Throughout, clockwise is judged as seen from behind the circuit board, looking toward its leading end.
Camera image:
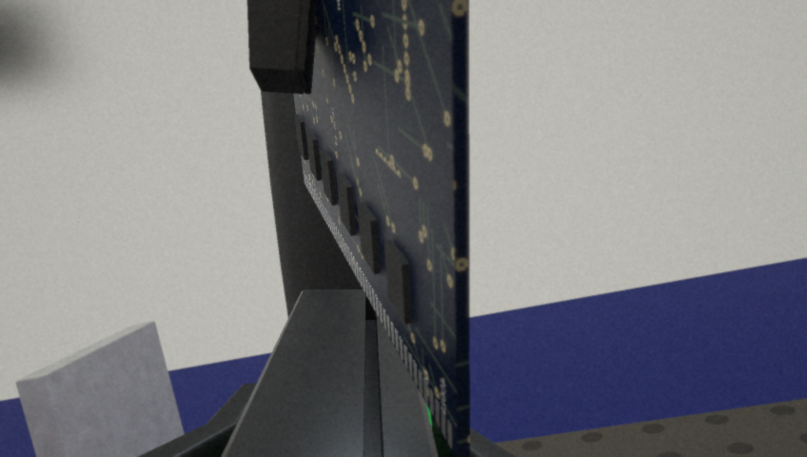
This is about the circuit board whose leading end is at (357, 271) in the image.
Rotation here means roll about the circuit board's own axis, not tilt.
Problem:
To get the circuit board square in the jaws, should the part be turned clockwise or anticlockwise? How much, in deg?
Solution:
18.4° clockwise
